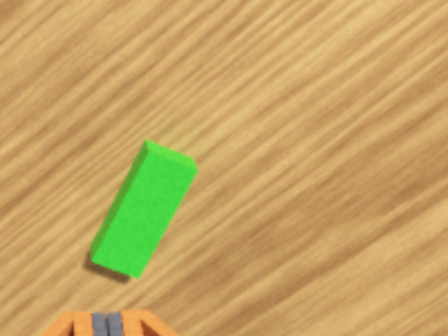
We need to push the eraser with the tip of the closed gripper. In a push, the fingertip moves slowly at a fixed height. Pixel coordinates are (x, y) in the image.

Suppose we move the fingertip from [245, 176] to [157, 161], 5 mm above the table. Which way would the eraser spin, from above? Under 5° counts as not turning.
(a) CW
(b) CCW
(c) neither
b
